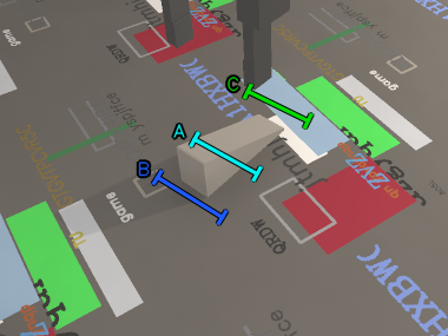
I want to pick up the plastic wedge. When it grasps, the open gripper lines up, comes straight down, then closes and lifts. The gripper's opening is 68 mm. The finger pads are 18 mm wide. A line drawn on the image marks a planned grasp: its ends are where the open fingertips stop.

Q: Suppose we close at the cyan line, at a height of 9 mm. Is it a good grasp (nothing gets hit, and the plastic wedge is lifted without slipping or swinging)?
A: Yes
